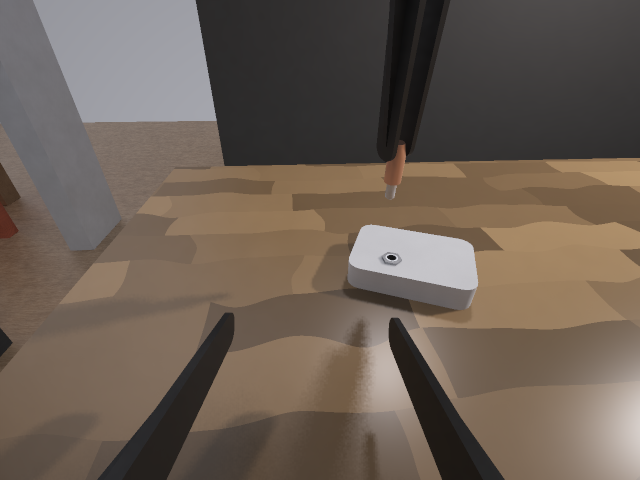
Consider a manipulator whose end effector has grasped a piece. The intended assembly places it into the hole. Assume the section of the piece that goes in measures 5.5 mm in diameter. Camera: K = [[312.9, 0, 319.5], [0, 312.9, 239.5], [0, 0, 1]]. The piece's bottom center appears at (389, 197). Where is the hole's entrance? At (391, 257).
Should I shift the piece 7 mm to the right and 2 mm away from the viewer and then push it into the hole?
No. Tilt the piece's tail end 8.4° away from the viewer, pivoting on its bottom. Then make that move, and slide it straight in.
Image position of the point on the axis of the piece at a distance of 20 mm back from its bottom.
(394, 166)
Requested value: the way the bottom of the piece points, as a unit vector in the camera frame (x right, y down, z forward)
[0.01, 0.73, 0.68]
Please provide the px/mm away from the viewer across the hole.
0.9
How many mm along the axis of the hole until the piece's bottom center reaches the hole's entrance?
43 mm
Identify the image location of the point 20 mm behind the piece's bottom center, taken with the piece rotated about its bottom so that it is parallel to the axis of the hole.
(394, 163)
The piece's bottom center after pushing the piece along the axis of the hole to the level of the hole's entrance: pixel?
(380, 257)
